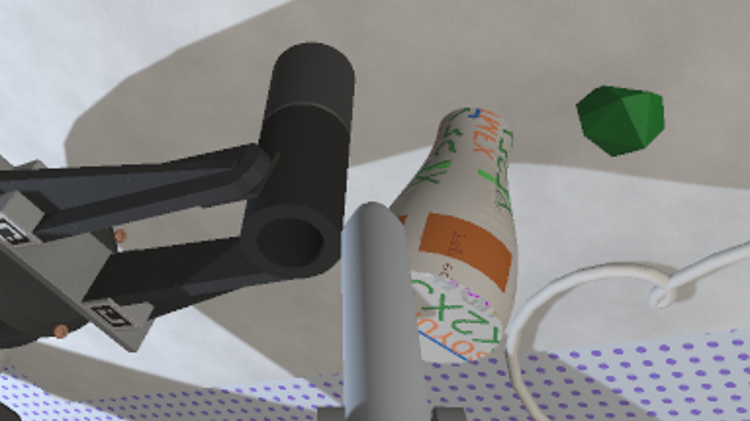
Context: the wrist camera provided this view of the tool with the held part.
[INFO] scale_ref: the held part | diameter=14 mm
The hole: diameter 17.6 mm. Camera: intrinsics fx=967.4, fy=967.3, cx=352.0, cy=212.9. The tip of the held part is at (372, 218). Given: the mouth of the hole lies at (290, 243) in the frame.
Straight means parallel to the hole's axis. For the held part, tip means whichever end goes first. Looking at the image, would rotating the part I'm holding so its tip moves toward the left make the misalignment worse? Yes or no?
Yes
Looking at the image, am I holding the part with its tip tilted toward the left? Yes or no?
Yes
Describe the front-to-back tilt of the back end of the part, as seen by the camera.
Leaning toward the camera
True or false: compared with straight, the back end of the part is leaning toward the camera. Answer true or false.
true
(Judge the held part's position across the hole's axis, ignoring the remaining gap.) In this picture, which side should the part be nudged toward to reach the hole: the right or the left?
It should be nudged toward the left.
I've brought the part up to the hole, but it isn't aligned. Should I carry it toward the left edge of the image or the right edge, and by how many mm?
The left edge, 19 mm
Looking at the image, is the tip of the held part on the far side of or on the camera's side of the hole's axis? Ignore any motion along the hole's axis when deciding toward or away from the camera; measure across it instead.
Camera's side
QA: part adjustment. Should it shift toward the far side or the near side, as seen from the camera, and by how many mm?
Far side, 28 mm
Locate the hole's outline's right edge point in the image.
(324, 246)
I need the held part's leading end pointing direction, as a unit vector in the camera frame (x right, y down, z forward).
[-0.02, -0.48, 0.88]
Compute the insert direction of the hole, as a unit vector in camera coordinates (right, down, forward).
[0.05, -0.66, 0.75]
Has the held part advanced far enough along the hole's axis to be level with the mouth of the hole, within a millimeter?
No
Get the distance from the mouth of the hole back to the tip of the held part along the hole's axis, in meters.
0.019
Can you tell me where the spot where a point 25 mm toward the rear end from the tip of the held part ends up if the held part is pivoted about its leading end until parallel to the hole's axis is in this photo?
(368, 299)
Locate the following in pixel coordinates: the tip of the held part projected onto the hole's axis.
(283, 297)
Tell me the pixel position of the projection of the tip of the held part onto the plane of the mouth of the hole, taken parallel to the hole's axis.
(374, 165)
